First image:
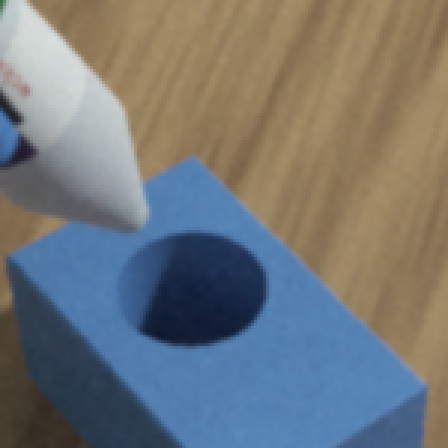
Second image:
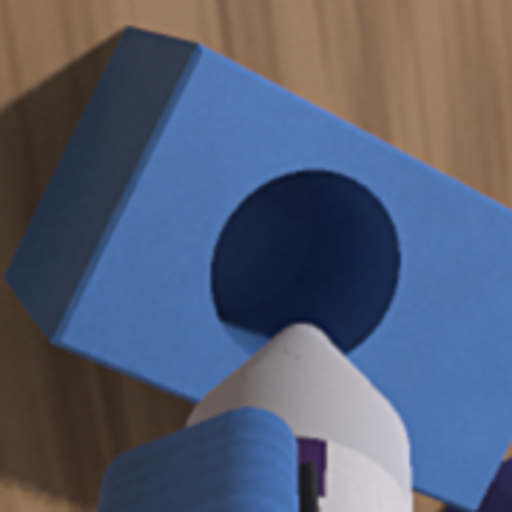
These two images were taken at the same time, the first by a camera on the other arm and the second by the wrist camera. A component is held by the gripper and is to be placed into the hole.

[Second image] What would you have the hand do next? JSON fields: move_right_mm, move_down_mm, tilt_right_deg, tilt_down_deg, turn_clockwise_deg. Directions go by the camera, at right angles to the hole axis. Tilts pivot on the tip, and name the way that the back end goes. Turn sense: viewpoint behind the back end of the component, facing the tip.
{"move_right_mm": 8.2, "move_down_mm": -4.0, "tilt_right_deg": 22, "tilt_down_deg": -16, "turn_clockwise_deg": 0}
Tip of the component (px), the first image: x=133, y=218
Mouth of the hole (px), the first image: x=192, y=288
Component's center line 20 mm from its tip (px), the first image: x=67, y=154
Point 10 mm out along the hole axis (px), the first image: x=189, y=251
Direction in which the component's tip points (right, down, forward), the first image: [0.39, 0.45, 0.80]
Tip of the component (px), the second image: x=301, y=345
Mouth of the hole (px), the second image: x=307, y=270
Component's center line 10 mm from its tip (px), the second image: x=298, y=394
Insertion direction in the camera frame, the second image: [-0.34, -0.17, 0.93]
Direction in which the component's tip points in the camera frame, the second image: [0.05, -0.44, 0.89]
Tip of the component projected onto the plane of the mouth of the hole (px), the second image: x=248, y=305
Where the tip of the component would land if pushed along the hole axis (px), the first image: x=140, y=289

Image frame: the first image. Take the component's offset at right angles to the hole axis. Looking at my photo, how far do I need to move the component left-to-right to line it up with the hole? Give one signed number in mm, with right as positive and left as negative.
+9.1 mm
